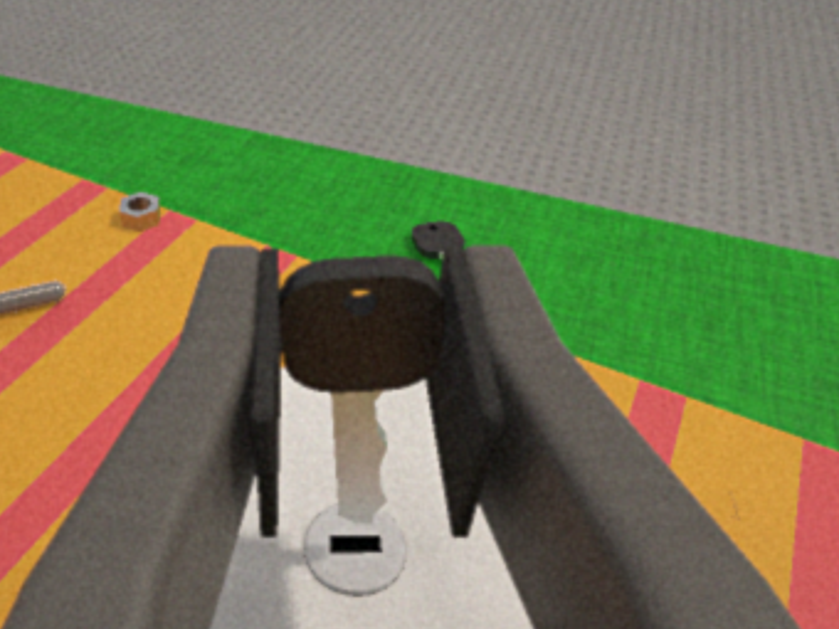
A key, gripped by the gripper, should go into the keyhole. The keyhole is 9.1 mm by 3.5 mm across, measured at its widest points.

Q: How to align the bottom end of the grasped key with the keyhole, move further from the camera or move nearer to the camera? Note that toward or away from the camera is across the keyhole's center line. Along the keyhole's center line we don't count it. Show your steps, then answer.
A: Bottom at [364, 516], keyhole at [355, 544]
Gap along the axis ≈ 10.6 mm
Pushed straight in, it lands at [360, 549]
Its miss has a component of 4.0 px nearer to the camera
Scale that way ≈ 5.17 px/mm
Offset = 4.0 / 5.17 = 0.8 mm
Final answer: further

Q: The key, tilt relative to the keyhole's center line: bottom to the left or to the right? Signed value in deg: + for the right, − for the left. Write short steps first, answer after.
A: Bottom at [364, 516]
50 mm back along its center line: [360, 292]
If it were straight, that would be at [389, 290]
The difference has a component of 28.6 px to the left
At about 8.38 px/mm, that's 28.6 / 8.38 = 3.4 mm
Its upper end leans asin(3.4 / 50) = 4° that way, so its bottom points to the right
Final answer: 4
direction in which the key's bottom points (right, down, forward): [0.07, 0.73, 0.68]
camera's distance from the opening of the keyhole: 13.7 cm
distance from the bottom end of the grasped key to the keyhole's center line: 1.2 mm
